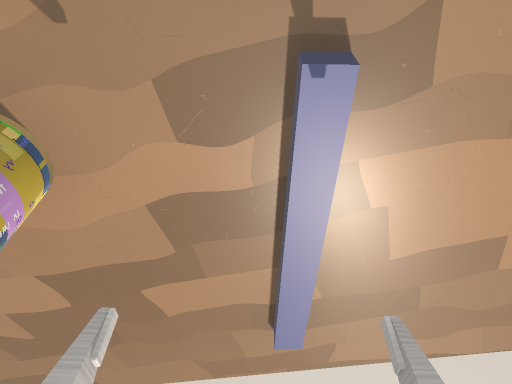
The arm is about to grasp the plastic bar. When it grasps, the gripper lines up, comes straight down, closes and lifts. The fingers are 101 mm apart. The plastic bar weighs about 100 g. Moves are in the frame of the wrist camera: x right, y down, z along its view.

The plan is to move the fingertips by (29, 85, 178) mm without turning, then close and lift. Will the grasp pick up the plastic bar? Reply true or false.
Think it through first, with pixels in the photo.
Open fingertips: (229, 337) and (341, 340)
Their height above the table: 13 mm
Way in: clear.
The fingers overlap it by 5 mm from their tips.
Width at the pads: 24 mm
Once gripped, the pads press on it head-on.
Weight: about 100 g
Center of mass: (300, 246), 119 mm horizontally from the middle of where it's gripped
The pads can hold that.
Answer: true
